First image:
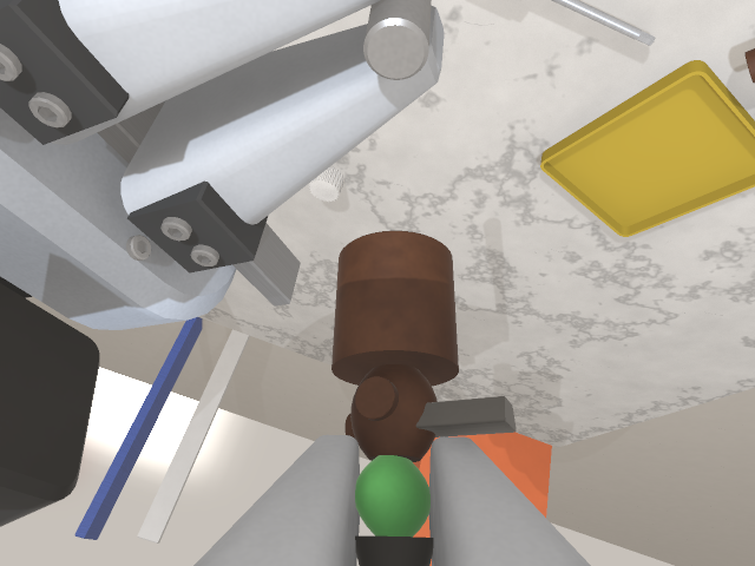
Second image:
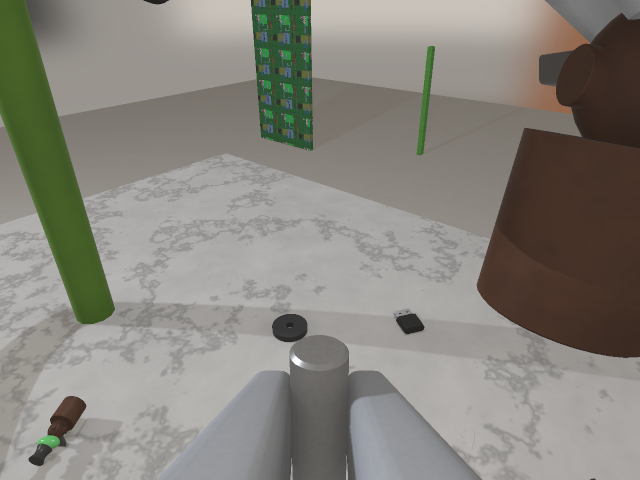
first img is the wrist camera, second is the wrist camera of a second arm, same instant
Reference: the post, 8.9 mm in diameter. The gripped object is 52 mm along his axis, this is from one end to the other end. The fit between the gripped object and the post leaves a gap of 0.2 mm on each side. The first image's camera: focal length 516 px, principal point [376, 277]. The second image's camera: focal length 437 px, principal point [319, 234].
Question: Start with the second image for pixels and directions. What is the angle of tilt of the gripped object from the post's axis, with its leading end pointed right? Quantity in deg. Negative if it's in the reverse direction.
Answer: -9

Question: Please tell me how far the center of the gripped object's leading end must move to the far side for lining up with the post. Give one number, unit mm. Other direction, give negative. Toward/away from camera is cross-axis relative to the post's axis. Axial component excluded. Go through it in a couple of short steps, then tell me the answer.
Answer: The second image: leading end at [559, 310], post at [319, 348]
The first image: leading end at [395, 260], post at [395, 53]
Let g be the gap along the axis, d the offset away from the second image's camera, and s the offset to the right in the second image
s ≈ 29.8 mm
In the second image it looks 4.4 mm out along the axis: 0.83 g + 0.53 d - 0.15 s = 4.4
In the first image it looks 4.1 mm across the axis (right is positive): 0.97 d + 0.22 s = 4.1
Solving: g = 12.3 mm, d = -2.5 mm
Answer: 2.5

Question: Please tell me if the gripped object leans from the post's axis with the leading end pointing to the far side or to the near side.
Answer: Near side
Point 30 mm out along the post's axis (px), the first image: [376, 215]
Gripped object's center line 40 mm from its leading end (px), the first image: [394, 524]
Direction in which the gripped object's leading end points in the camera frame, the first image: [0.02, -0.88, 0.47]
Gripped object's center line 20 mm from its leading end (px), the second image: [625, 137]
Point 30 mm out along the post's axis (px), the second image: [319, 143]
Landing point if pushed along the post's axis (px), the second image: [542, 396]
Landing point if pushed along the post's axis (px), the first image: [399, 208]

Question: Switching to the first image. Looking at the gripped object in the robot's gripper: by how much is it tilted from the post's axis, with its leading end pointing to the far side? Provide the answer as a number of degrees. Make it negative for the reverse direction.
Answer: -8

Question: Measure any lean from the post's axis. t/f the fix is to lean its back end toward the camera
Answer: true
